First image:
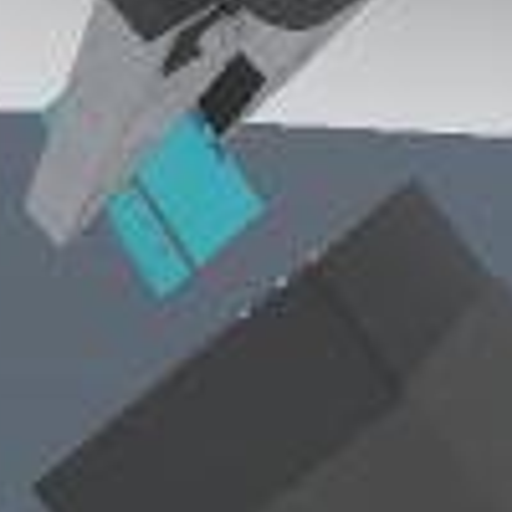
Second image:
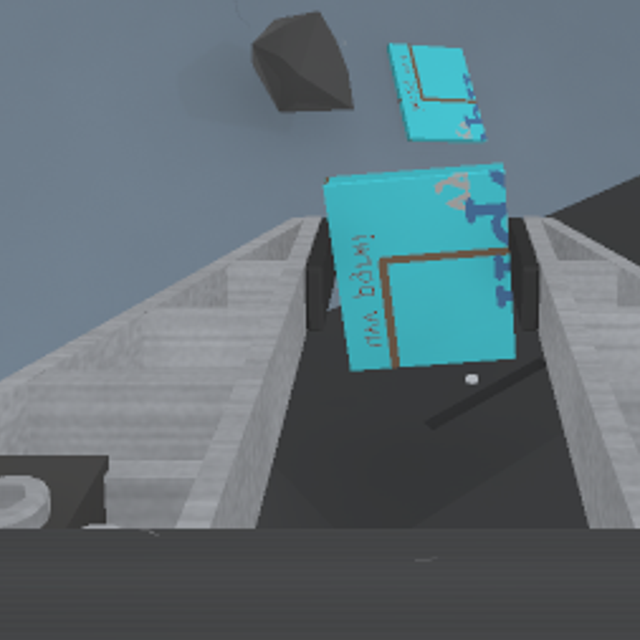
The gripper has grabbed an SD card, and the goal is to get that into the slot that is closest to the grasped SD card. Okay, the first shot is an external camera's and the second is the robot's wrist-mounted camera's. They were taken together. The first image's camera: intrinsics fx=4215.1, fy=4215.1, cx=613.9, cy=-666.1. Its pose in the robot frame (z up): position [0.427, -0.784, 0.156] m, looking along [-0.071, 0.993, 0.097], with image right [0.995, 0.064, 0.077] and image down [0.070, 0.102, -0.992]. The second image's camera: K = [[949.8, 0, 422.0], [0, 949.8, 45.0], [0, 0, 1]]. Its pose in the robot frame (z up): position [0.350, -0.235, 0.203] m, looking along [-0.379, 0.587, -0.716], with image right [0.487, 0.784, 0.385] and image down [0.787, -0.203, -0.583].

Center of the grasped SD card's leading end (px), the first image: (212, 253)
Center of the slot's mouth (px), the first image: (266, 298)
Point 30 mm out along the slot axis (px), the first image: (145, 136)
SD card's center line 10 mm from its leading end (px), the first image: (175, 196)
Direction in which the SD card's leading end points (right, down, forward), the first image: [0.55, 0.84, 0.00]
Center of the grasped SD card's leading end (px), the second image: (433, 360)
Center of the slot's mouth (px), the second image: (489, 392)
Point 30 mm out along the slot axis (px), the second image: (484, 215)
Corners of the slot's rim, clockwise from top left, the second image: (422, 422), (539, 357), (549, 364), (433, 430)
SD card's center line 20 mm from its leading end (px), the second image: (421, 248)
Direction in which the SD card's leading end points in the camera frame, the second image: [0.09, 0.91, 0.41]
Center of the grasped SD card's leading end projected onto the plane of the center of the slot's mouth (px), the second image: (435, 419)
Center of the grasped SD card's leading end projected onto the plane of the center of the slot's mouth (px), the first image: (254, 309)

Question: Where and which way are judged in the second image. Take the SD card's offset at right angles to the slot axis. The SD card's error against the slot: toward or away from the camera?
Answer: Toward

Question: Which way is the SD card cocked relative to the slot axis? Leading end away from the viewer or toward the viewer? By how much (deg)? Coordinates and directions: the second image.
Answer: 8 deg away

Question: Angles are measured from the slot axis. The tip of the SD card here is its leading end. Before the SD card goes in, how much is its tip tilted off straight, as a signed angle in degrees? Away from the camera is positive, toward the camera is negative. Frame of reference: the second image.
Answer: +8°

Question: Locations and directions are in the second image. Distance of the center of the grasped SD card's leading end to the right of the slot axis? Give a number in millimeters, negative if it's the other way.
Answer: -8.3

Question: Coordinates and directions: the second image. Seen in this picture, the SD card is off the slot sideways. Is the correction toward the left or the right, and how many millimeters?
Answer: Toward the right, 8.3 mm

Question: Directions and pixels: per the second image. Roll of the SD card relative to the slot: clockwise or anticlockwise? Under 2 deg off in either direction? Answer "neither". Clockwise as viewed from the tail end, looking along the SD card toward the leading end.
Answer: Clockwise

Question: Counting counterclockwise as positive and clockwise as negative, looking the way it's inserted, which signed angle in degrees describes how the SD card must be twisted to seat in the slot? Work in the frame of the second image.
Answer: 38°

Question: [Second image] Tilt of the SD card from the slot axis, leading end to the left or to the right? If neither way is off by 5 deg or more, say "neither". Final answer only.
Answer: neither

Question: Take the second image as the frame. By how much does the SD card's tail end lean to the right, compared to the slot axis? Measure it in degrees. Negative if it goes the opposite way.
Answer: -2
